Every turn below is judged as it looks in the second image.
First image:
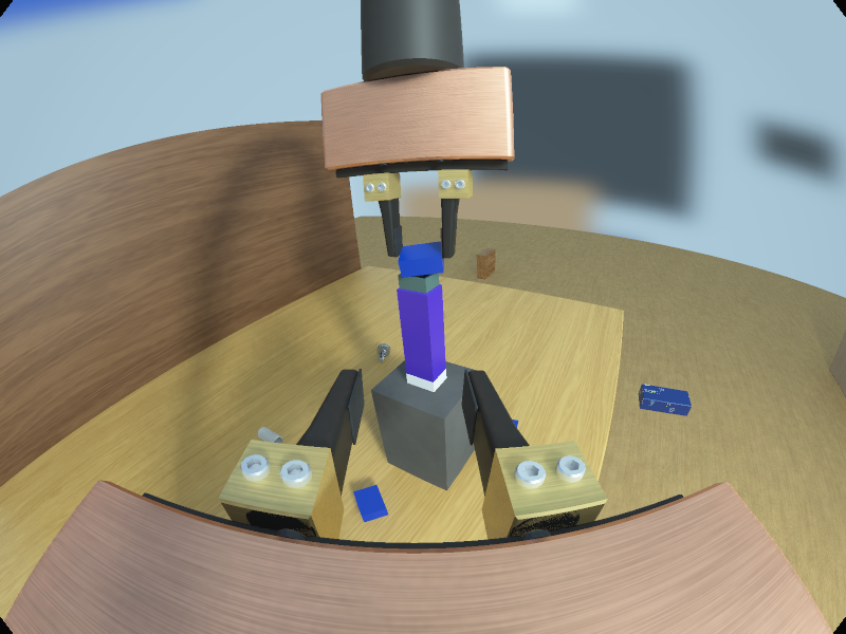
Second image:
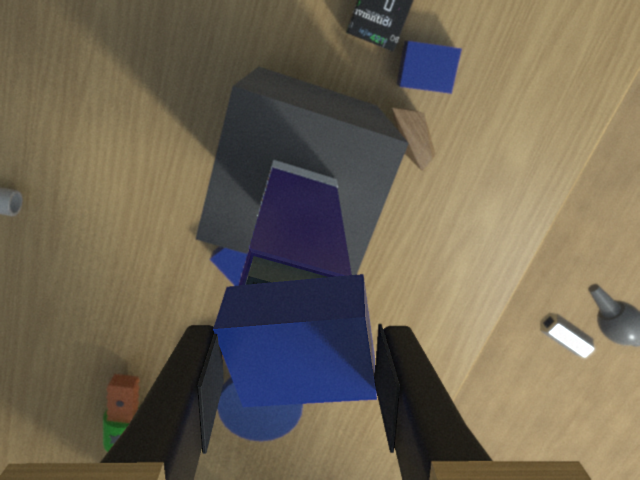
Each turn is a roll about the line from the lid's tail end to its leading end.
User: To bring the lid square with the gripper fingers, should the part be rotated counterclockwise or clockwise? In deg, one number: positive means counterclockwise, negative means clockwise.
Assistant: -10.7

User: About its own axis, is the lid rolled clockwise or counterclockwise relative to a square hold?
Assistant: counterclockwise
